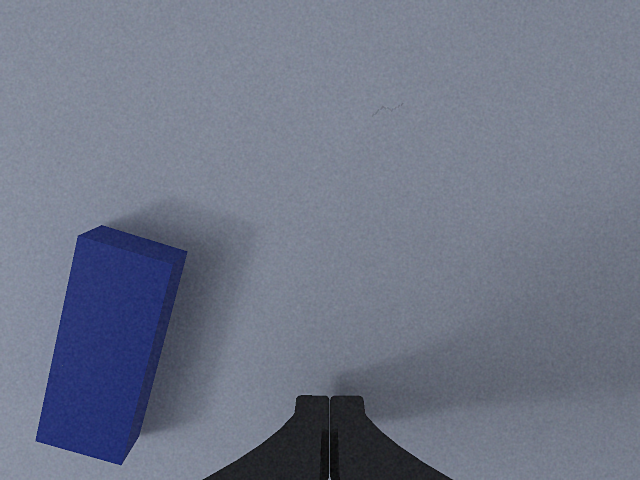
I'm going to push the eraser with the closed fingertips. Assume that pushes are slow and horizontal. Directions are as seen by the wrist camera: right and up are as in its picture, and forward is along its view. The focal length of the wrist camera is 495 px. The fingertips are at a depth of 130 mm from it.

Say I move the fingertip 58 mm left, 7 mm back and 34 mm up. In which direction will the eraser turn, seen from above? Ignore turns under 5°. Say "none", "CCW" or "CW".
CCW
